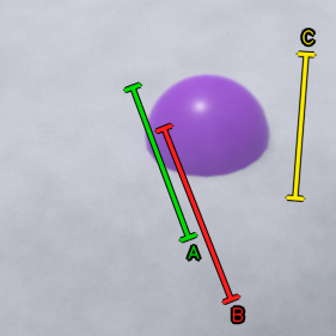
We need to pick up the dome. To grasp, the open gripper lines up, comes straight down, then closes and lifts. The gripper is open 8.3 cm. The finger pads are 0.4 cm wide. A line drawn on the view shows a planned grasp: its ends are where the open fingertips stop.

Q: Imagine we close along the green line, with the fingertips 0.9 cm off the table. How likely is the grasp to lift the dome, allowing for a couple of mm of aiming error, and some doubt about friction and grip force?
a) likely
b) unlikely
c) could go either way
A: b
